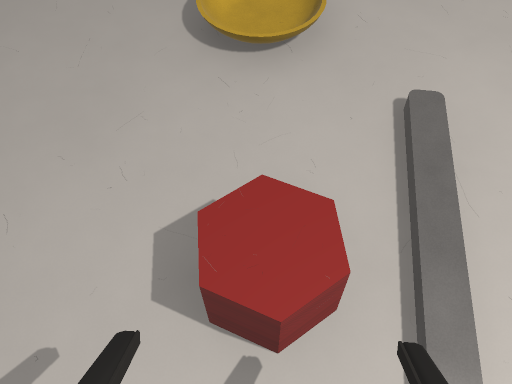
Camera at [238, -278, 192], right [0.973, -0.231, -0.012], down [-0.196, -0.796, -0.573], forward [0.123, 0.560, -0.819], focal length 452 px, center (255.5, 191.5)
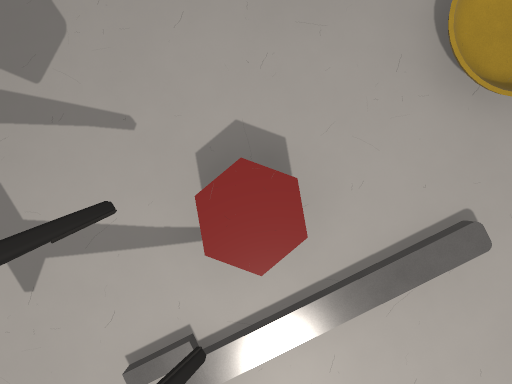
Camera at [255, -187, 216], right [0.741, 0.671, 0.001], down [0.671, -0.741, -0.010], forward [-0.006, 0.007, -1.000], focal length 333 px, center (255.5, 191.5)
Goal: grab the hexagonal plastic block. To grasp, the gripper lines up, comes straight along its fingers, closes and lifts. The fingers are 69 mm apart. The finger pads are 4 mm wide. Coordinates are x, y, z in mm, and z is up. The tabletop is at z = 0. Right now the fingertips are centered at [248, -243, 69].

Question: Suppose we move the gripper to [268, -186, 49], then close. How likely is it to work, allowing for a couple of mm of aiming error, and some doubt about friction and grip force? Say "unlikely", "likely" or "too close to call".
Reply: unlikely

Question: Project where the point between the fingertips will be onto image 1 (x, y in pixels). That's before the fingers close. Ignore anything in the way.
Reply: [281, 198]

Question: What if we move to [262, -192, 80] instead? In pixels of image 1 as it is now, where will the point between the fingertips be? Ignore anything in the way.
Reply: [271, 163]
